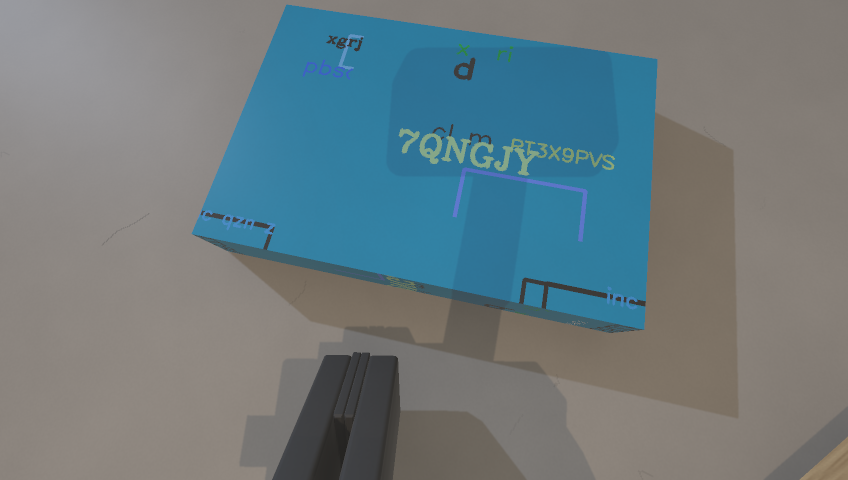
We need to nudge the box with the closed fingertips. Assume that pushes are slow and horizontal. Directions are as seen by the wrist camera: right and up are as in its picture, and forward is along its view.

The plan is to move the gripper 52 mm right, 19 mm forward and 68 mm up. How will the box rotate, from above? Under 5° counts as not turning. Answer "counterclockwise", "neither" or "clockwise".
counterclockwise
